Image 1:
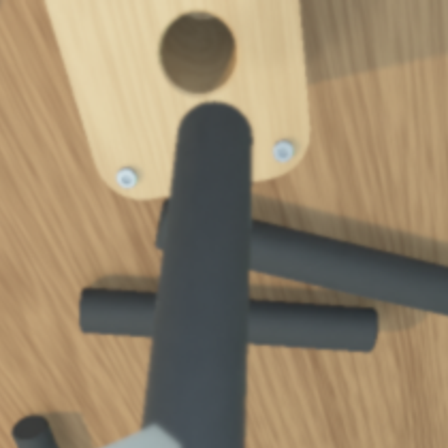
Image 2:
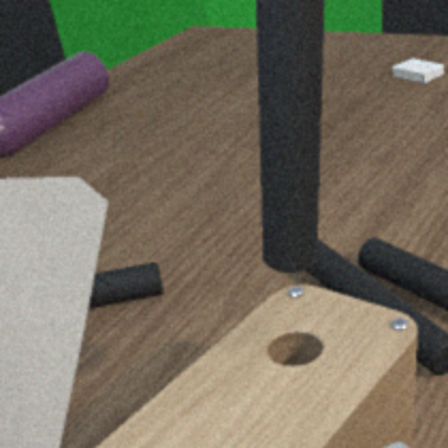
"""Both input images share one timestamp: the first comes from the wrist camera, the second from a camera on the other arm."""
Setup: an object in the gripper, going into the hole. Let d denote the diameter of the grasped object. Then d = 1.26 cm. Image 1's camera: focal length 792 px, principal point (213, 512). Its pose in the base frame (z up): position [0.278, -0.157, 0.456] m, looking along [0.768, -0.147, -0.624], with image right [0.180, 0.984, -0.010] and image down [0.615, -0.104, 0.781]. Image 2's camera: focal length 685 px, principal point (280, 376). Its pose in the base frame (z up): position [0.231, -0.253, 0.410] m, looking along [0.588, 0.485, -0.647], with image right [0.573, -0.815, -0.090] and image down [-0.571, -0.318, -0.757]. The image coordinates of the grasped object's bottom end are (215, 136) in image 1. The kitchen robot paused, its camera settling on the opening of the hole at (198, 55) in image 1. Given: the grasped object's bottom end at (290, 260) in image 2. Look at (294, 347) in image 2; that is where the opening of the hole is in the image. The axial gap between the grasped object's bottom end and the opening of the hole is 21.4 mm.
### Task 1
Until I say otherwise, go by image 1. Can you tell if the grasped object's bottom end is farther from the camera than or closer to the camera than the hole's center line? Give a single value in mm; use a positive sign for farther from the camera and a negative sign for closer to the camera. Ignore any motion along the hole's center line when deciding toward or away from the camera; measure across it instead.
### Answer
4
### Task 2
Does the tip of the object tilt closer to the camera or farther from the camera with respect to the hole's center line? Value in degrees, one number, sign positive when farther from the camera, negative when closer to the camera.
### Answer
-5
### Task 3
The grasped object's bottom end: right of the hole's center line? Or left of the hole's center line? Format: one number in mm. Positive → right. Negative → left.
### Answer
3
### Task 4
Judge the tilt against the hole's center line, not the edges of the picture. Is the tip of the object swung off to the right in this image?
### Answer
Yes.
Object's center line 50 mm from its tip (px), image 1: (199, 356)
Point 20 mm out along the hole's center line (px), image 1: (196, 108)
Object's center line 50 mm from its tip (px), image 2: (290, 20)
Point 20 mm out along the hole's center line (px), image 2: (288, 277)
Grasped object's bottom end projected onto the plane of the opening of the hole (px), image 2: (296, 334)
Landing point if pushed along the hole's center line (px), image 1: (216, 78)
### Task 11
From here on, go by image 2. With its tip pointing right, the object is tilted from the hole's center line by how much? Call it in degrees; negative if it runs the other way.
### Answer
-5
